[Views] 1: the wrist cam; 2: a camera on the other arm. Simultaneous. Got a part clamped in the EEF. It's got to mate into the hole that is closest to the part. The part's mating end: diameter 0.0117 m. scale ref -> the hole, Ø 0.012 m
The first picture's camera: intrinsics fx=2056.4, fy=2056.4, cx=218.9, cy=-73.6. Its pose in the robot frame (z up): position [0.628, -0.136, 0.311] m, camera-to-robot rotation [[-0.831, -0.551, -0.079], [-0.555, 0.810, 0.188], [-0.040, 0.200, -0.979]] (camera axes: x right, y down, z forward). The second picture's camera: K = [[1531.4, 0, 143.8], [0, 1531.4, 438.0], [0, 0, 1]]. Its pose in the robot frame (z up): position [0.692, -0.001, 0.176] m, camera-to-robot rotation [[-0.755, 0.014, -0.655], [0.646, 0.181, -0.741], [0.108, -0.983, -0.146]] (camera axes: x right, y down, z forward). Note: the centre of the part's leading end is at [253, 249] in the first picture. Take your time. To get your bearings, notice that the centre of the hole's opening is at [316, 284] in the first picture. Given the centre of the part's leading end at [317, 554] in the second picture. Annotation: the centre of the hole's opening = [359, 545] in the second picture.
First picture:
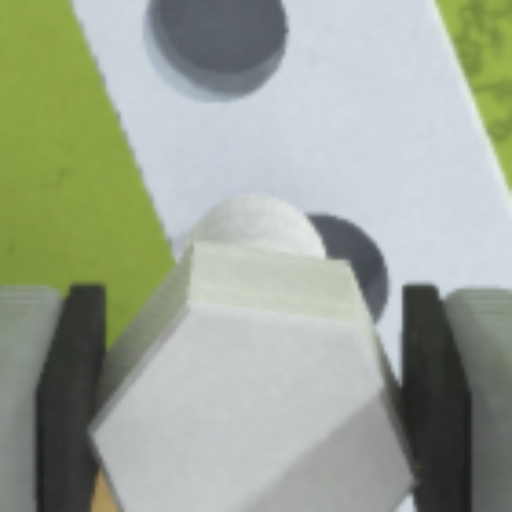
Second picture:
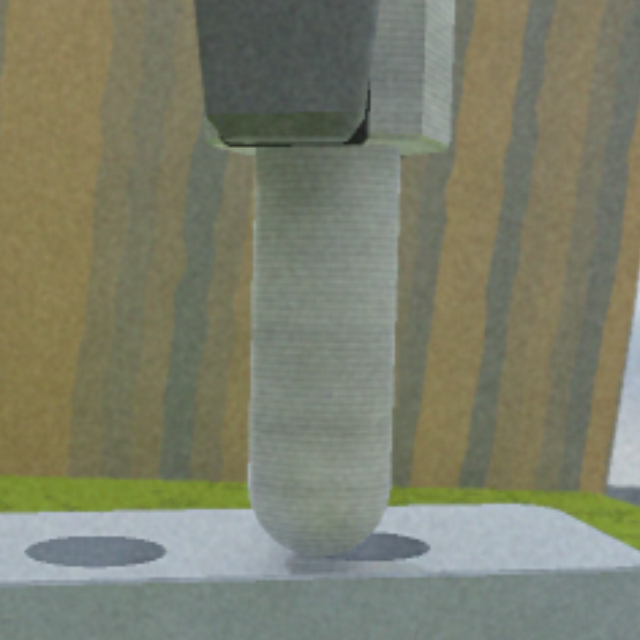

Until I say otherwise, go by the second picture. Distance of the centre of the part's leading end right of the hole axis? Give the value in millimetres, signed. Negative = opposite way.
-3.6
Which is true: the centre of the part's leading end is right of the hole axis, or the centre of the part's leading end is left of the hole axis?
left
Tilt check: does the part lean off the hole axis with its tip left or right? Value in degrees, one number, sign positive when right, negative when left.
0
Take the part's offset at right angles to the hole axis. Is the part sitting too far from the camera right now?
No
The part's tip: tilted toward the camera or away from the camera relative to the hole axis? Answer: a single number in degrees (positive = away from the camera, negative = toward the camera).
-3
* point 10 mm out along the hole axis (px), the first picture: [313, 319]
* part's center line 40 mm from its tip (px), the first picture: [253, 410]
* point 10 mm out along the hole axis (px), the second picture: [362, 430]
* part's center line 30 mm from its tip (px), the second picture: [326, 190]
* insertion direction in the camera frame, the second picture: [0.00, 0.99, 0.15]
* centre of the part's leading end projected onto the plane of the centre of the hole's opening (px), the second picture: [316, 556]
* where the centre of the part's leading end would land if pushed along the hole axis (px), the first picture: [253, 249]
